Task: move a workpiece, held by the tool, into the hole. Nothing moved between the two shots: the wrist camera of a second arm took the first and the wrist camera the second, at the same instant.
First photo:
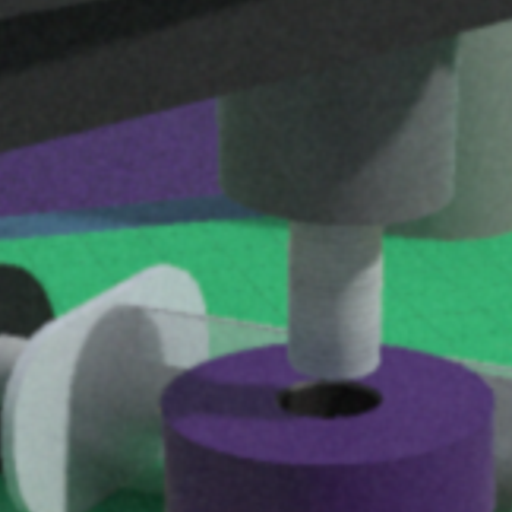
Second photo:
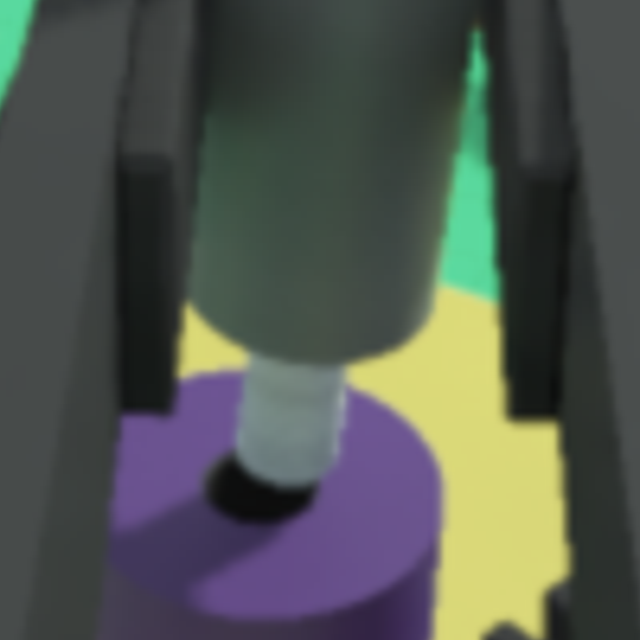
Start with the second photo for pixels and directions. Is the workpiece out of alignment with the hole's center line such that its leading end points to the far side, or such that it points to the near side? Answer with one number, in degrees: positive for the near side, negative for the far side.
0
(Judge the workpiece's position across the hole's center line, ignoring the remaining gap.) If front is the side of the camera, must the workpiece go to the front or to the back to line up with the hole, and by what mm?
To the back, 0.6 mm.
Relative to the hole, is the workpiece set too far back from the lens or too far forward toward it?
Too far forward toward the lens, 0.6 mm.
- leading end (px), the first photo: (333, 361)
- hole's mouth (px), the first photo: (329, 398)
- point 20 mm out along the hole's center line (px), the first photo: (321, 53)
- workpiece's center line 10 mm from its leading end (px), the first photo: (336, 193)
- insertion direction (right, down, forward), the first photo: [-0.05, 0.89, 0.45]
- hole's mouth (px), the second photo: (260, 485)
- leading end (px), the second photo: (286, 451)
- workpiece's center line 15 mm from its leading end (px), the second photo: (318, 210)
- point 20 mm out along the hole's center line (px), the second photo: (276, 162)
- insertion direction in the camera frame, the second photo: [-0.06, 0.91, 0.41]
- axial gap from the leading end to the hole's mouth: 2.8 mm
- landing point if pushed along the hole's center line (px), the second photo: (284, 493)
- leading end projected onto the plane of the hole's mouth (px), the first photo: (334, 407)
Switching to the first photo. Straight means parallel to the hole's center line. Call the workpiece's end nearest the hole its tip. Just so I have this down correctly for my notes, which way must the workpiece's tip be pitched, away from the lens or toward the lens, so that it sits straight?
Toward
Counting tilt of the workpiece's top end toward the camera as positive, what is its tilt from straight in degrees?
3°
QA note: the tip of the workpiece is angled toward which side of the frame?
Left
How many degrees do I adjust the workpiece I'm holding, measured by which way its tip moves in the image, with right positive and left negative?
2°
